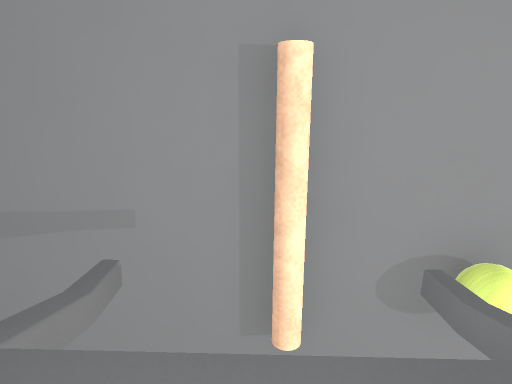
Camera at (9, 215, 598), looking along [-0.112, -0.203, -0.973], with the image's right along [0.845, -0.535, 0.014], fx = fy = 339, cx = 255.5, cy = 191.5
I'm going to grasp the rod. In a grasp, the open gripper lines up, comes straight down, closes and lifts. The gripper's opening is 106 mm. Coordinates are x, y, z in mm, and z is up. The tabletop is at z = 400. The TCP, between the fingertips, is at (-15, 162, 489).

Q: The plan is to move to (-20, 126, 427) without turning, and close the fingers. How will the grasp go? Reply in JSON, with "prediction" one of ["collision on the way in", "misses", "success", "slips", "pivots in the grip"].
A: {"prediction": "misses"}

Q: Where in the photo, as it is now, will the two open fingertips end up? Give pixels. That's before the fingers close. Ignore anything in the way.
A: (196, 276) and (387, 282)

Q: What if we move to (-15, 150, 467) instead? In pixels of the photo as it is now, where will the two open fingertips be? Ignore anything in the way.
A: (158, 270) and (408, 278)

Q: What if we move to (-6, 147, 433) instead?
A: (193, 236) and (397, 243)

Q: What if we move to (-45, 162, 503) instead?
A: (30, 339) and (359, 348)
